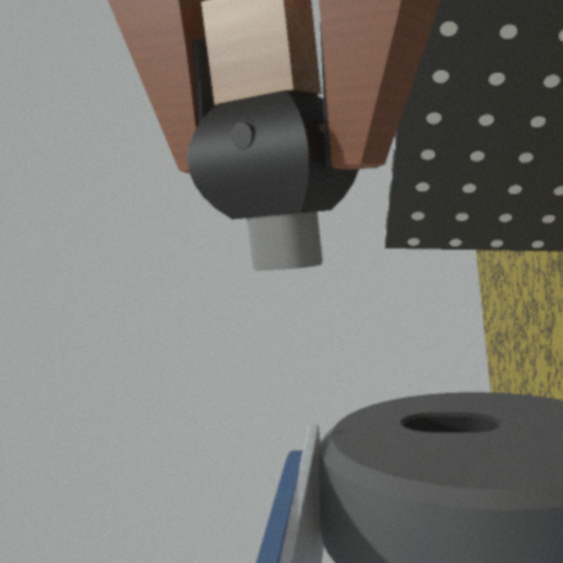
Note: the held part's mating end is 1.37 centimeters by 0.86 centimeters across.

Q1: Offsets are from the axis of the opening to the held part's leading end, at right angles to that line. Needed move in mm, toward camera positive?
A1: 16.5 mm
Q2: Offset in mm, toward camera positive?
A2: -16.5 mm
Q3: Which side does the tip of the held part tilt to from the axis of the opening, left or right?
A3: Right
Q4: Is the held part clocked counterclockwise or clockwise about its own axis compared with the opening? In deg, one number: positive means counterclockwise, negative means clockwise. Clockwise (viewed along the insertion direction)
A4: -26
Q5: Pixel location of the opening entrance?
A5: [450, 422]
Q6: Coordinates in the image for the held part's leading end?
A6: [287, 267]
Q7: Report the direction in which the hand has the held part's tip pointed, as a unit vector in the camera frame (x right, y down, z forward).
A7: [0.09, 0.98, 0.16]
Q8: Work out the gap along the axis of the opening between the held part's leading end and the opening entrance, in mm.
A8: 24.5 mm
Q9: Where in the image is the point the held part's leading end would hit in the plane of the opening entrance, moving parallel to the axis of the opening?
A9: [291, 399]
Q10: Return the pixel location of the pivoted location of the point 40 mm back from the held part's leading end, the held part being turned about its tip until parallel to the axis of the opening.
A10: [281, 35]
